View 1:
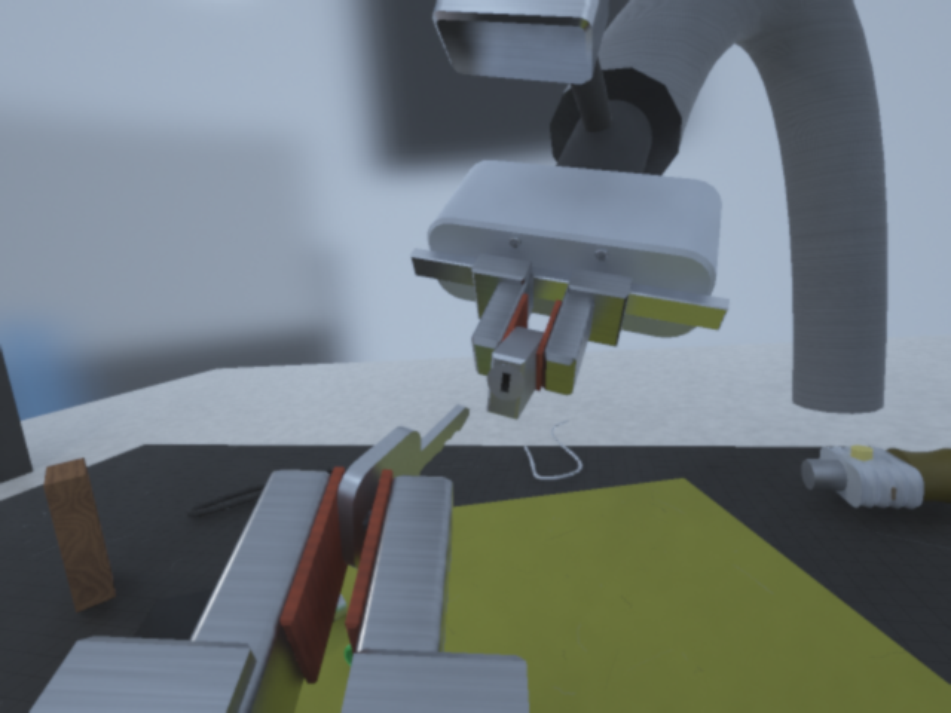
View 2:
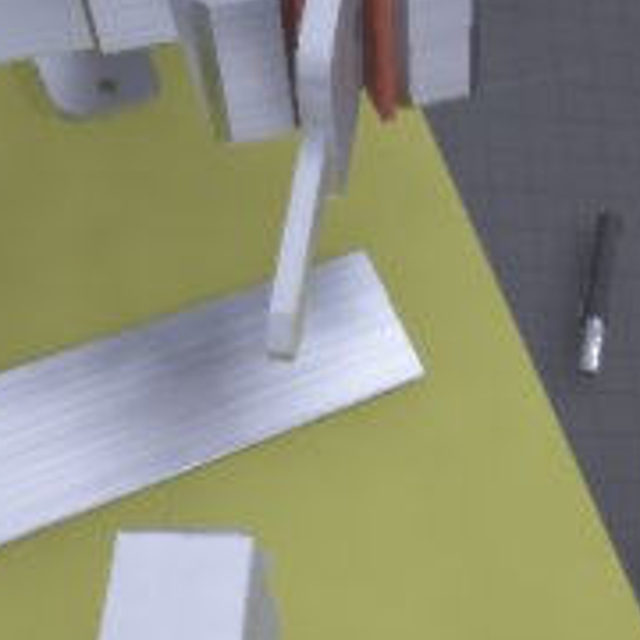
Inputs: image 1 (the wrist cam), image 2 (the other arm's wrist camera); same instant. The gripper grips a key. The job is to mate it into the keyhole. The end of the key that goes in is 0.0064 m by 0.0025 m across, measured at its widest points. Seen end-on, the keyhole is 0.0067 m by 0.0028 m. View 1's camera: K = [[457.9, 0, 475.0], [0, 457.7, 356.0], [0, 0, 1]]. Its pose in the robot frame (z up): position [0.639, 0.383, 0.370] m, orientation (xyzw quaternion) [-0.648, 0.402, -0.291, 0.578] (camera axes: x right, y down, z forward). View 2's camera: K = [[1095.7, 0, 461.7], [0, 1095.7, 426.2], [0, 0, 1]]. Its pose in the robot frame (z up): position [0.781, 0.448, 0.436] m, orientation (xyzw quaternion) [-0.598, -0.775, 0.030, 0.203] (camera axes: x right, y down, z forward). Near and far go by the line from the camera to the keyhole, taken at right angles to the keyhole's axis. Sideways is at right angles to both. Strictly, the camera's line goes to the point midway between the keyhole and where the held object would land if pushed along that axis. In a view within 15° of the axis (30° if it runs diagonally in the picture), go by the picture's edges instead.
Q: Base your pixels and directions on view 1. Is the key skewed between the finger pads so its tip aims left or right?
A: right
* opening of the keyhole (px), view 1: (505,382)
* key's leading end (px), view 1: (465,410)
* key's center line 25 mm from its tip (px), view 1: (418,458)
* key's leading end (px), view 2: (280,356)
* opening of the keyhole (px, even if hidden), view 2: (202,560)
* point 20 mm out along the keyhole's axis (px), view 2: (229,365)
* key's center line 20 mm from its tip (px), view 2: (310,196)
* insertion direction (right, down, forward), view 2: [-0.02, 0.88, -0.47]
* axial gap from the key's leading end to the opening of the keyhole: 21.4 mm
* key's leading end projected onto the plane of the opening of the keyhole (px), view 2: (257,562)
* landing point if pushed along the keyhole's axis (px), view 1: (491,379)
